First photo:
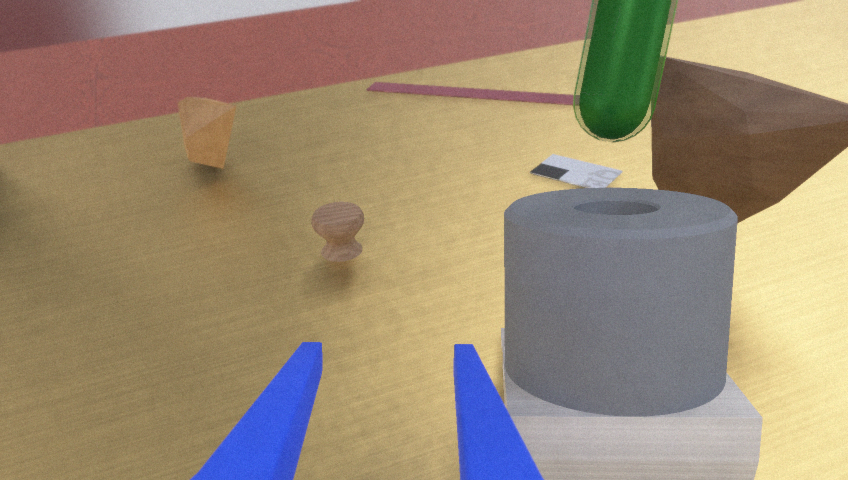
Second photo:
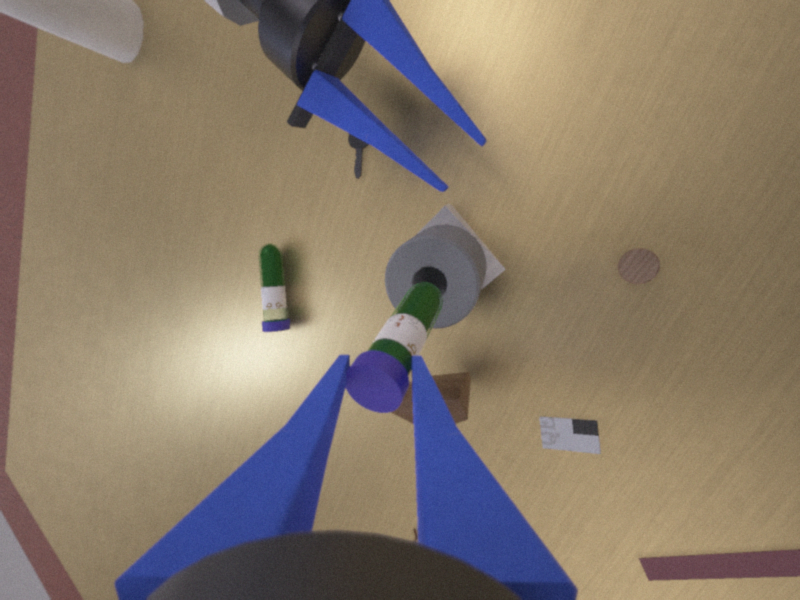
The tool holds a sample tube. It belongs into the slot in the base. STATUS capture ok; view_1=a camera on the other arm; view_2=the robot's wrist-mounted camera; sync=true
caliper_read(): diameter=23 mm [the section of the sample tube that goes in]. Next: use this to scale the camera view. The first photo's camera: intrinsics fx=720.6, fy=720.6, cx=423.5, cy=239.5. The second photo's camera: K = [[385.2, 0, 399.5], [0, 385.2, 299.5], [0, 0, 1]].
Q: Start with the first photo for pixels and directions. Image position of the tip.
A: [605, 141]
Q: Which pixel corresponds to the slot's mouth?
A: [615, 206]
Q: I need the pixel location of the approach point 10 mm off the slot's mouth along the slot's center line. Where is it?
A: [616, 171]
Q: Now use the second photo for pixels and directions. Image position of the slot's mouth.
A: [429, 283]
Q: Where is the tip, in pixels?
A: [429, 292]
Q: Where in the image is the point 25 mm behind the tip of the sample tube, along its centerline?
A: [416, 313]
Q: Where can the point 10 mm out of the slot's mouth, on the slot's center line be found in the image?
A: [426, 288]
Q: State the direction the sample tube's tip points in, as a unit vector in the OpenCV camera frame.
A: [0.34, -0.50, 0.79]
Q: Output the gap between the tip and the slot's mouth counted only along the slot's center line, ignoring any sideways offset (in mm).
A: 18.6 mm
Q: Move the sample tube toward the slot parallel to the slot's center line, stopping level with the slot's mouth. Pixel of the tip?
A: [435, 283]
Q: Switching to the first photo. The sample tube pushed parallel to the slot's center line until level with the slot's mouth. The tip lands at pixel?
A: [604, 204]
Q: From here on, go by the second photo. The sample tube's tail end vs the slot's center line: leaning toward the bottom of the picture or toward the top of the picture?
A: down
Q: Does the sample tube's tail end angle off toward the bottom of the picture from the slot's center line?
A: yes
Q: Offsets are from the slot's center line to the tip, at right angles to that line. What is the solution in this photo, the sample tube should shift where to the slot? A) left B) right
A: A
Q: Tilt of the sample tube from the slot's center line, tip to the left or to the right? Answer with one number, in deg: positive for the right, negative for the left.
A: 4
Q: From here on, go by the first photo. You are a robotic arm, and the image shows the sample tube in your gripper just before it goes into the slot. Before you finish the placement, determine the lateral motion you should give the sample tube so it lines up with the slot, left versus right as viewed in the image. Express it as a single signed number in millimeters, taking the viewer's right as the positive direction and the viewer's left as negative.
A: +3.2 mm
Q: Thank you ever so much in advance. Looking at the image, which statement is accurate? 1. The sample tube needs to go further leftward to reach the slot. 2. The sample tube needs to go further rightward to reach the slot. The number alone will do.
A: 2
